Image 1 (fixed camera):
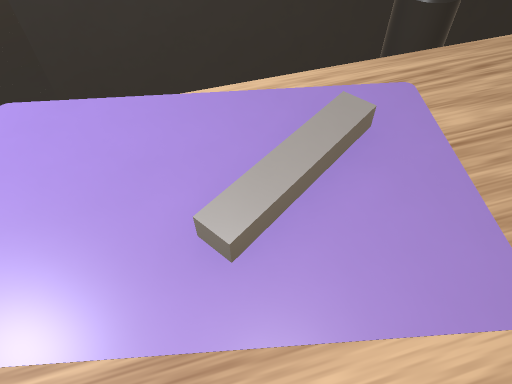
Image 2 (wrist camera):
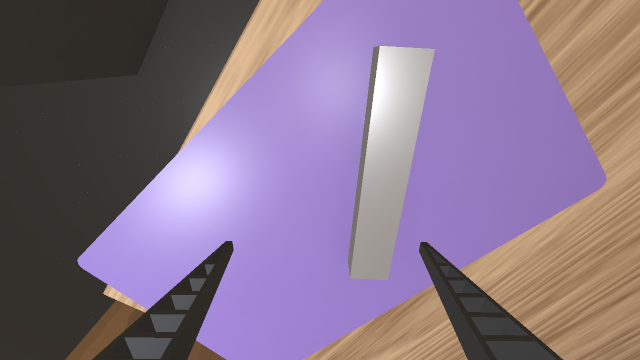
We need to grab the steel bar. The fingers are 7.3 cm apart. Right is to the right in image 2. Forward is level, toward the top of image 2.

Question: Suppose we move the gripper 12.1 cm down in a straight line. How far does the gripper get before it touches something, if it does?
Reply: About 11.4 cm
